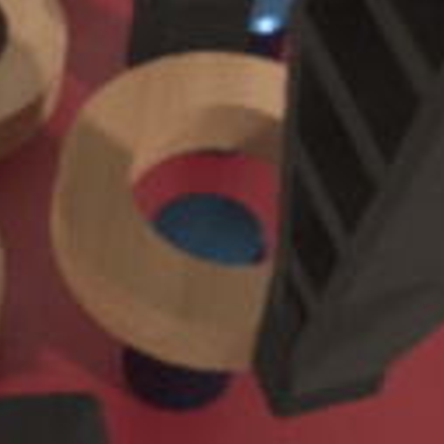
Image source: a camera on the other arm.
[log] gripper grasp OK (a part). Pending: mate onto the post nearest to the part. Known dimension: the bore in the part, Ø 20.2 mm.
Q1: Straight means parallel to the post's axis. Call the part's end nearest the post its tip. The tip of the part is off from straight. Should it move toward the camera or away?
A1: toward
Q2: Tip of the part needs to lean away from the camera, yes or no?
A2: No
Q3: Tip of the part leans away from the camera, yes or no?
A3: Yes
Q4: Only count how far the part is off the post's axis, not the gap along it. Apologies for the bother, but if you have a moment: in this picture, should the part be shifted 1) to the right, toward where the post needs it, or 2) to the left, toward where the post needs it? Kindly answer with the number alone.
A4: 2
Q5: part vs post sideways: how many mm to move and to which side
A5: 0.8 mm, left
